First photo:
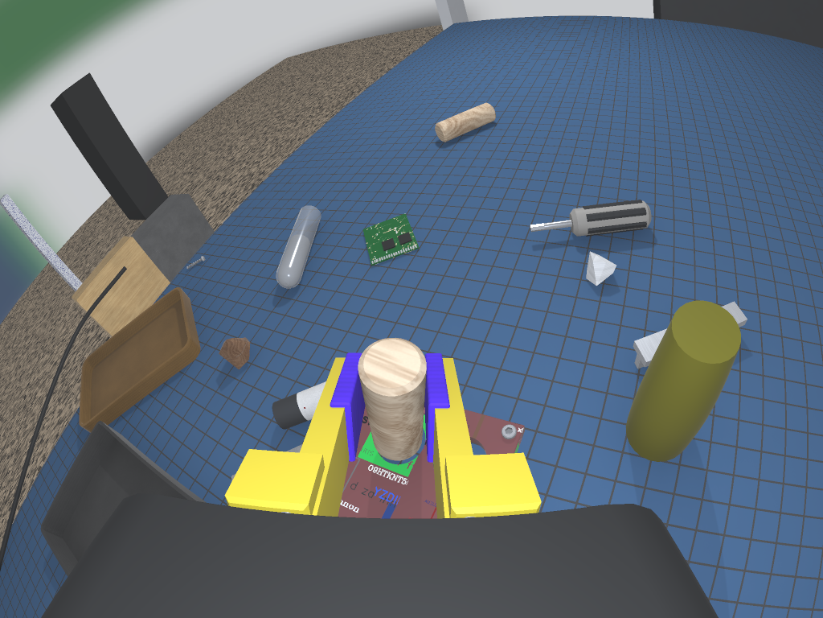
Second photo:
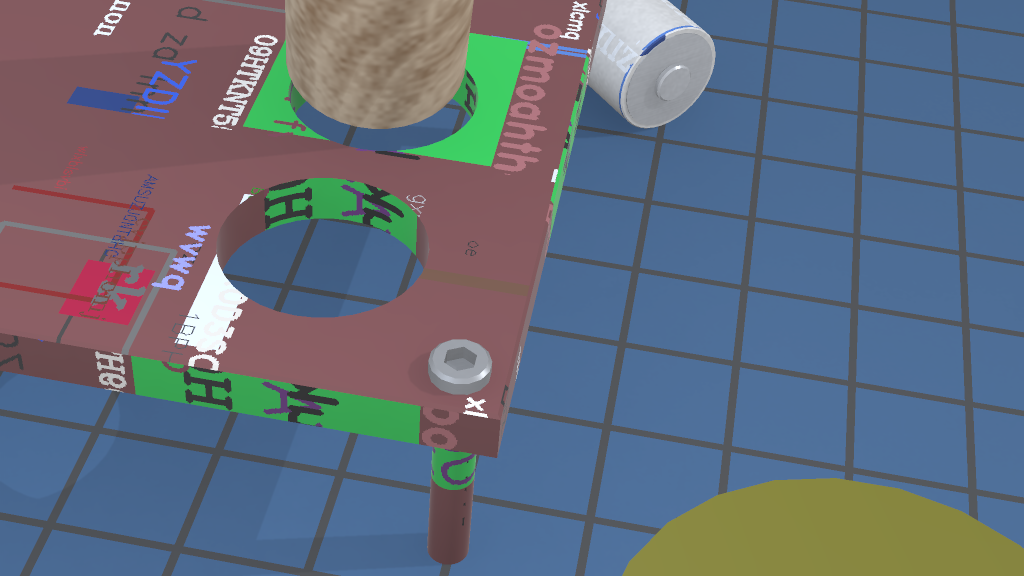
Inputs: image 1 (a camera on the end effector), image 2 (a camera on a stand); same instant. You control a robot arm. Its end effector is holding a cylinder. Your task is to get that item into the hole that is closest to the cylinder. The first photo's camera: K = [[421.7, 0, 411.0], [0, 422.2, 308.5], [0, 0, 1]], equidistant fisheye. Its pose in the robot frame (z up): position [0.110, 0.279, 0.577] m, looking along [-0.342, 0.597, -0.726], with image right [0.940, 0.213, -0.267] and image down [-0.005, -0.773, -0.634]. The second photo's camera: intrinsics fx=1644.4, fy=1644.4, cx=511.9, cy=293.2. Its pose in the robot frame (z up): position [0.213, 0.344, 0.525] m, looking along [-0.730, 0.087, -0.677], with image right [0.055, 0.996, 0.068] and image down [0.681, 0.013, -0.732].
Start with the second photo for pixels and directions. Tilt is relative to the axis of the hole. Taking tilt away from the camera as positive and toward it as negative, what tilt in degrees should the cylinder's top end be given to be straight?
+15.6°
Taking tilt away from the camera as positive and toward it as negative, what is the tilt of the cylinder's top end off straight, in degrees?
-15.6°
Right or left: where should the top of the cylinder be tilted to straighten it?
left
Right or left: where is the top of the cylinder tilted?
right
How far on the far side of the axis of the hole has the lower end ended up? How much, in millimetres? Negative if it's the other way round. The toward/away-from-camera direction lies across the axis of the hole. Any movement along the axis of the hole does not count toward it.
-0.2
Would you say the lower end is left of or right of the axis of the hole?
left
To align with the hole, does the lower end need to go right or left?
right
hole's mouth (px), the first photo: (400, 440)
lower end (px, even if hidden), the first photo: (397, 439)
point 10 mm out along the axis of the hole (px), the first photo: (394, 432)
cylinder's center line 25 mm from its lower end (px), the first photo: (396, 417)
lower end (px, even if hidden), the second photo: (375, 67)
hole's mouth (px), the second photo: (383, 92)
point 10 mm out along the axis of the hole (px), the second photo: (385, 27)
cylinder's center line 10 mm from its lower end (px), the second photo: (378, 15)
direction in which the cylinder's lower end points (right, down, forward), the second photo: [-0.10, 0.52, 0.85]
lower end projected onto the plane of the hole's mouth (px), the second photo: (375, 93)
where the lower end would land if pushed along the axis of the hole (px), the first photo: (400, 442)
